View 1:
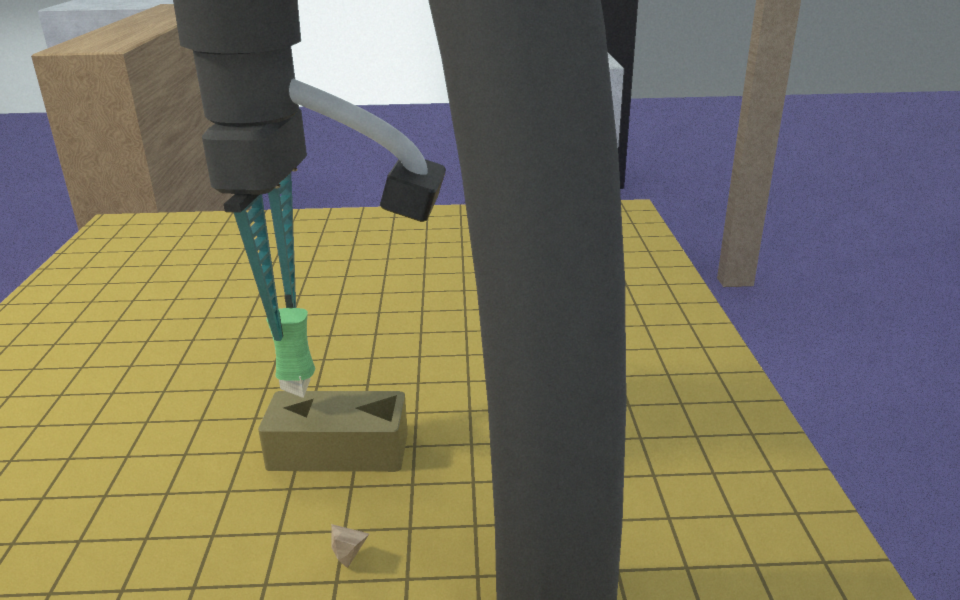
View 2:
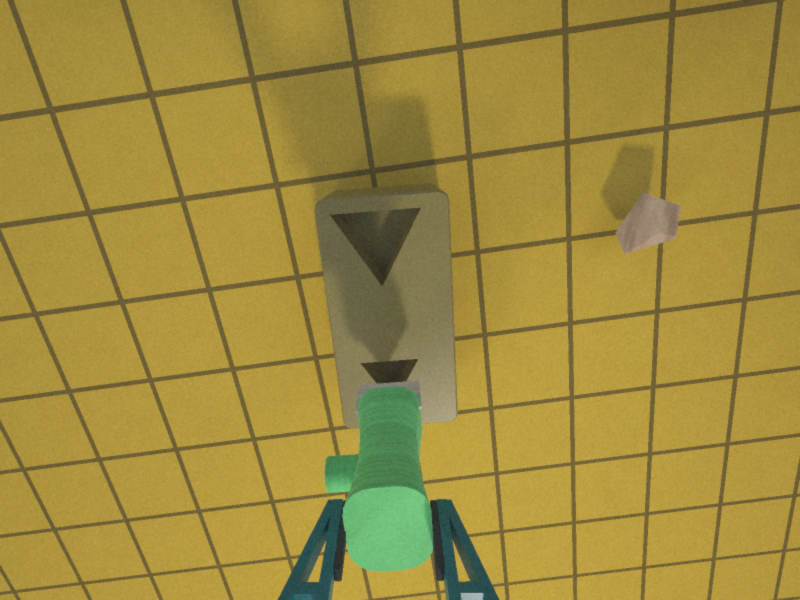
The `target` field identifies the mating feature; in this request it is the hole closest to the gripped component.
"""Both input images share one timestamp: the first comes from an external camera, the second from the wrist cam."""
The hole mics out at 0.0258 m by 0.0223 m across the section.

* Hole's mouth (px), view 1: (301, 407)
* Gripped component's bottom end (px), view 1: (298, 389)
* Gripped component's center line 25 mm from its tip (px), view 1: (294, 361)
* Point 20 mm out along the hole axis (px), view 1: (297, 386)
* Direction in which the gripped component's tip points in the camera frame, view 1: [0.02, 0.89, 0.46]
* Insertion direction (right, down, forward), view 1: [0.01, 0.89, 0.46]
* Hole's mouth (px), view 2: (390, 375)
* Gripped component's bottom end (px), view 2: (390, 396)
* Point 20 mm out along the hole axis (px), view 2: (390, 400)
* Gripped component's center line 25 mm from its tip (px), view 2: (390, 435)
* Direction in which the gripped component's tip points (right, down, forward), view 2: [-0.02, -0.32, 0.95]
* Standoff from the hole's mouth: 17.3 mm
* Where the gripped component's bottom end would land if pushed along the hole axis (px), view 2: (390, 375)
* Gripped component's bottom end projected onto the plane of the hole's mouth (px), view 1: (301, 407)
